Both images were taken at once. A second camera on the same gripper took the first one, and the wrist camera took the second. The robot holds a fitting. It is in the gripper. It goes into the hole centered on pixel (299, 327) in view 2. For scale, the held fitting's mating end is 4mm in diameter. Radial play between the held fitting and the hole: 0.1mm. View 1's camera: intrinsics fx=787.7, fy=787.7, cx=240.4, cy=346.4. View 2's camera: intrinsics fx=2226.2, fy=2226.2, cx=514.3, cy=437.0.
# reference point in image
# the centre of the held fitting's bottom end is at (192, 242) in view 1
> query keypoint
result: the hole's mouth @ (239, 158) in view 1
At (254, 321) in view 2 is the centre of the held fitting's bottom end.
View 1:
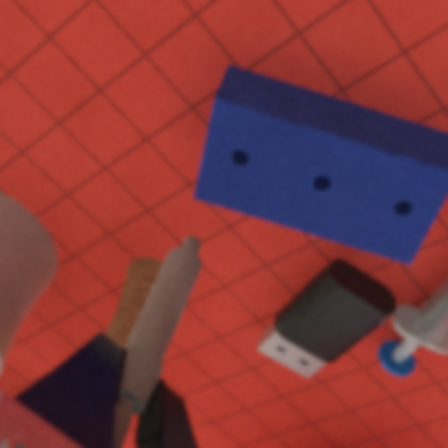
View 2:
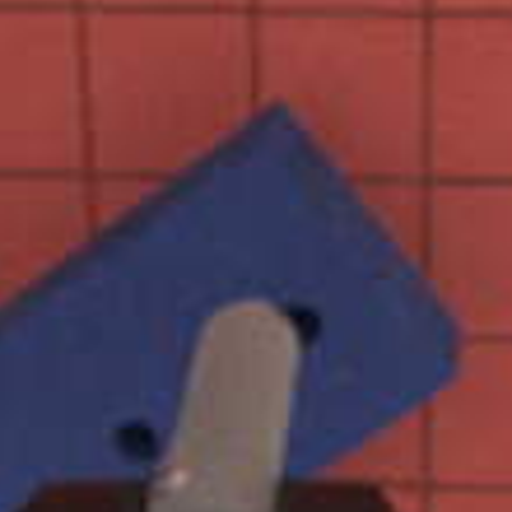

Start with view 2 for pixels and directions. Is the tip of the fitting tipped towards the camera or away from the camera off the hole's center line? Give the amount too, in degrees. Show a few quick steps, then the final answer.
Tip at (254, 321)
30 mm back along its center line: (224, 465)
If it were straight, that would be at (210, 471)
The difference has a component of 9.3 px towards the camera
At about 12.98 px/mm, that's 9.3 / 12.98 = 0.7 mm
Its tail end leans asin(0.7 / 30) = 1° that way, so its tip points away from the camera
Final answer: Away, 1°
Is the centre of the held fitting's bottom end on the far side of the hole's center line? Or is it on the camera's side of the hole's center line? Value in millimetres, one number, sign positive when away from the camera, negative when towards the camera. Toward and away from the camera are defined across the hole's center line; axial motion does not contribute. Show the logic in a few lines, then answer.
View 2: tip at (254, 321), hole at (299, 327)
View 1: tip at (192, 242), hole at (239, 158)
Let g be the gap along the axis, d the offset away from view 2's camera, and s the offset to the right in view 2
s ≈ -3.9 mm
In view 2 it looks 0.5 mm out along the axis: 0.36 g + 0.93 d + 0.02 s = 0.5
In view 1 it looks 20.3 mm out along the axis: 0.6 g - 0.53 d - 0.6 s = 20.3
Solving: g = 22.7 mm, d = -8.2 mm
Final answer: -8.2
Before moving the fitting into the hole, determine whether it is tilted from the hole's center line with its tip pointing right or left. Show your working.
Tip at (254, 321)
30 mm back along its center line: (224, 465)
If it were straight, that would be at (210, 471)
The difference has a component of 12.5 px right
At about 14.44 px/mm, that's 12.5 / 14.44 = 0.9 mm
Its tail end leans asin(0.9 / 30) = 2° that way, so its tip points left
Final answer: Left
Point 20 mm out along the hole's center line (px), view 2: (279, 409)
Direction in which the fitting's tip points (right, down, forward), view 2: [-0.04, -0.38, 0.92]
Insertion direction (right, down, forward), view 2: [0.00, -0.40, 0.92]
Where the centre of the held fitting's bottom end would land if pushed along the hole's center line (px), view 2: (280, 235)
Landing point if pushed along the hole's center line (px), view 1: (216, 180)
